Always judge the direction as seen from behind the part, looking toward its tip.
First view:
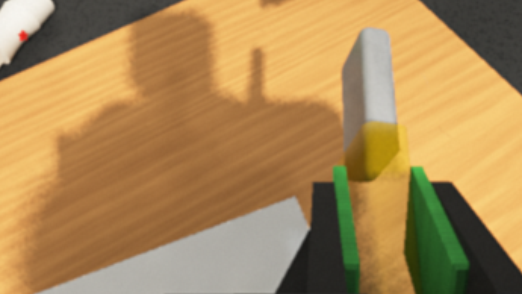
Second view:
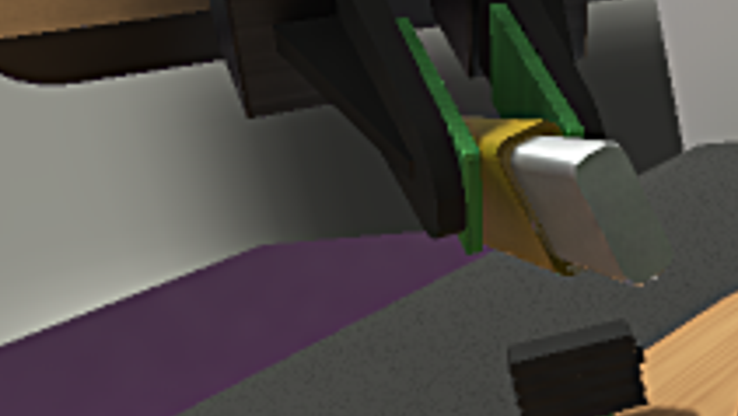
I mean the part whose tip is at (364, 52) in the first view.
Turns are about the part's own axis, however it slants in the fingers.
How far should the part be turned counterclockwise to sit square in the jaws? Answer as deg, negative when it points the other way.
14
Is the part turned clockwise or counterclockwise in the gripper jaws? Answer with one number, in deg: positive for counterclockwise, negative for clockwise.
-14
